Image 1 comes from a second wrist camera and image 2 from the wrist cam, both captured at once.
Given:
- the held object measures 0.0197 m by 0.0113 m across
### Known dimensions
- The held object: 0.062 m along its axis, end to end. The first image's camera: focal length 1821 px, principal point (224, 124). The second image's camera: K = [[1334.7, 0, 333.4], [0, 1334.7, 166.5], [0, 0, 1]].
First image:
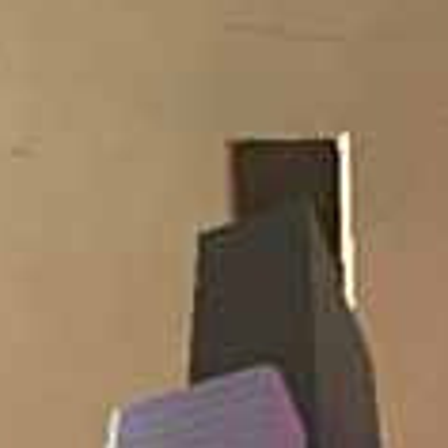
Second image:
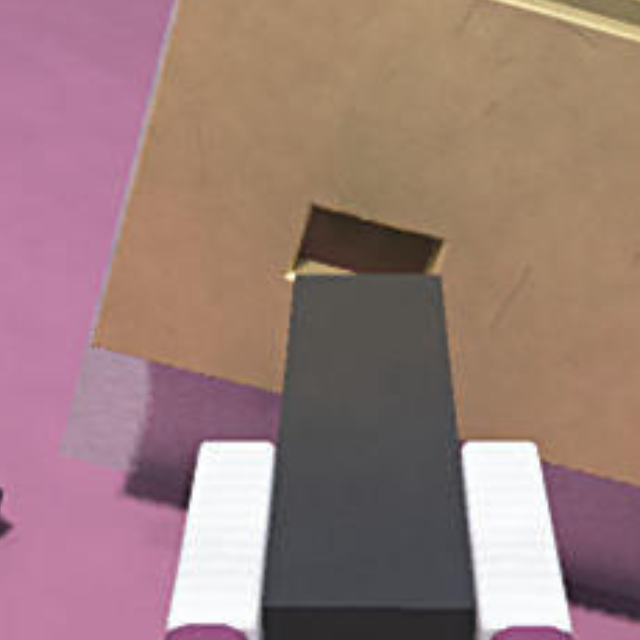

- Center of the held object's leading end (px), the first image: (287, 298)
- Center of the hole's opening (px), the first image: (288, 225)
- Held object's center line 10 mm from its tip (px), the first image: (288, 351)
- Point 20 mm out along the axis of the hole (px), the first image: (286, 321)
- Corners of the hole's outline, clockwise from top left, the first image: (229, 143), (340, 139), (345, 304), (239, 307)
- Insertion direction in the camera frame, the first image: [0.04, -0.42, 0.91]
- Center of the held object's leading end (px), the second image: (367, 310)
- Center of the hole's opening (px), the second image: (367, 259)
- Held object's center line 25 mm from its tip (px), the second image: (367, 419)
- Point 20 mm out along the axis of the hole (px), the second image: (368, 328)
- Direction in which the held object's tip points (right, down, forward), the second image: [0.02, -0.42, 0.91]
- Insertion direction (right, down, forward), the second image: [0.02, -0.40, 0.92]
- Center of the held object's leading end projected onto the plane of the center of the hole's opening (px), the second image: (366, 258)
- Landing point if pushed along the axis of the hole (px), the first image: (288, 225)

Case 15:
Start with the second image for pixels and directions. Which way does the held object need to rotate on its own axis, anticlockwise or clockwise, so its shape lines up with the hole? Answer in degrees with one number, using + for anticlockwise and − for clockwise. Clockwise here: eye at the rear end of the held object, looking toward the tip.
-17

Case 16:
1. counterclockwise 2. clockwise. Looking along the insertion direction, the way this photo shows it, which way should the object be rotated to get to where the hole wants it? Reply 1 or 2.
2

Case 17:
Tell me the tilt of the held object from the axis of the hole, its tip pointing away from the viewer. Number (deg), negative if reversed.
-1

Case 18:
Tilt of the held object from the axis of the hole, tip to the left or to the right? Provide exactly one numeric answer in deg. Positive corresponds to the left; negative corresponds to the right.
0

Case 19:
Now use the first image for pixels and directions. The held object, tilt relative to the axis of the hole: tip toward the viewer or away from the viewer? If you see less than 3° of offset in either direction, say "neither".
neither

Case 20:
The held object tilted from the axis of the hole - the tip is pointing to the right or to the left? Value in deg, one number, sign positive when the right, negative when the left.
-1
